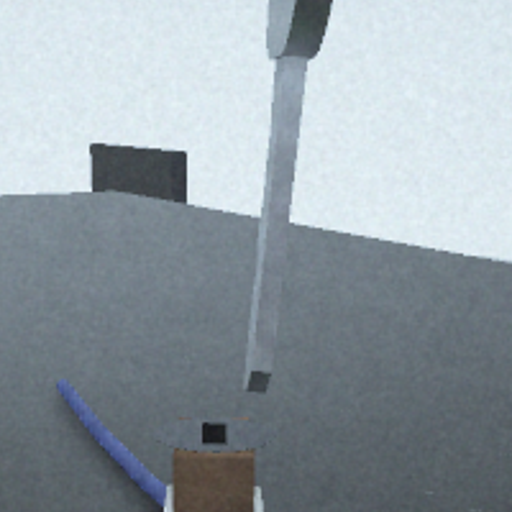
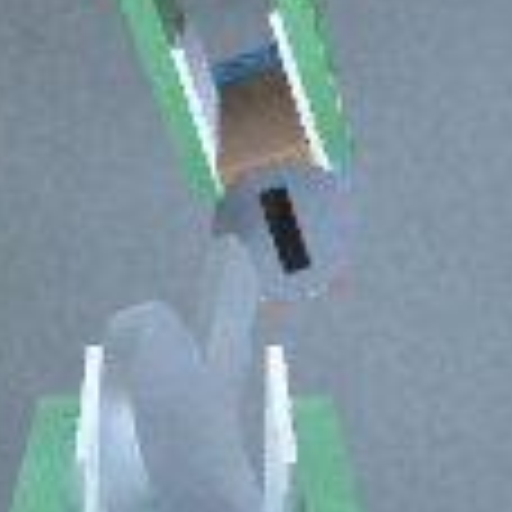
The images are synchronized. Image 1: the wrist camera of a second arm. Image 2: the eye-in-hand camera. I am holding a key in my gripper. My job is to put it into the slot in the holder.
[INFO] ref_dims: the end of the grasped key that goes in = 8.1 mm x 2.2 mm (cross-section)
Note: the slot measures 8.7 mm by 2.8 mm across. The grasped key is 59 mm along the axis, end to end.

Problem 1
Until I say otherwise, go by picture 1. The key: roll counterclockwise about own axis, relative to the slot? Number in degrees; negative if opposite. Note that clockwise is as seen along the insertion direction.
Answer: 4
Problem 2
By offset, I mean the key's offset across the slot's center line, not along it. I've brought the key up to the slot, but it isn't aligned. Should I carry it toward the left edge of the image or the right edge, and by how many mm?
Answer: The left edge, 4.5 mm
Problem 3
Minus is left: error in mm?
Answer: 4.5 mm
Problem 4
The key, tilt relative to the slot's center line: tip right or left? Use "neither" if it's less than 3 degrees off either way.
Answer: Left
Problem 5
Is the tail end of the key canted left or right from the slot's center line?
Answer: Right
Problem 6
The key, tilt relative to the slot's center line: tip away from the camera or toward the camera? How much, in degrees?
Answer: 0 degrees
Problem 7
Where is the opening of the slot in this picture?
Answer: (214,433)
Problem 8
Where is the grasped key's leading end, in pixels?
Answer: (254,389)
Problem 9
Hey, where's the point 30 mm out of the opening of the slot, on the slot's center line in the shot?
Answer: (217,151)
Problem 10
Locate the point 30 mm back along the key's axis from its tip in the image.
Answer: (286,97)
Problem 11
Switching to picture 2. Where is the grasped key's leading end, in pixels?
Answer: (240,264)
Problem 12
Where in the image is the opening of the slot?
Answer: (284,230)
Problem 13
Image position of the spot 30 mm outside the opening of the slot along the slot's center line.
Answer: (295,351)
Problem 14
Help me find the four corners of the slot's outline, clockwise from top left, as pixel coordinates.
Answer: (257,193), (285,184), (312,266), (284,275)
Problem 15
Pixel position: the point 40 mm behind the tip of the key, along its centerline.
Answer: (200,460)
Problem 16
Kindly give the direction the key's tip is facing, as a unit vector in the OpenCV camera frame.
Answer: [0.12, -0.47, 0.87]
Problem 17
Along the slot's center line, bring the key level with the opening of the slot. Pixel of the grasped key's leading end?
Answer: (240,245)
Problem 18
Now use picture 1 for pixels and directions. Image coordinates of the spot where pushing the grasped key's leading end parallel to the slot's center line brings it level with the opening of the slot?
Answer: (253,434)
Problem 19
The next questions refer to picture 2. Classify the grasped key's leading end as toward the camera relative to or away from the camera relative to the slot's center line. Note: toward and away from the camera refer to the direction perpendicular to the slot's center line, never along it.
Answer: Away
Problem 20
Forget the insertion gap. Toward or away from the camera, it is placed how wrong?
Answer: Too far away from the camera
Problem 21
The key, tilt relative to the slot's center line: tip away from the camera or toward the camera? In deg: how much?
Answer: Toward, 1 degree
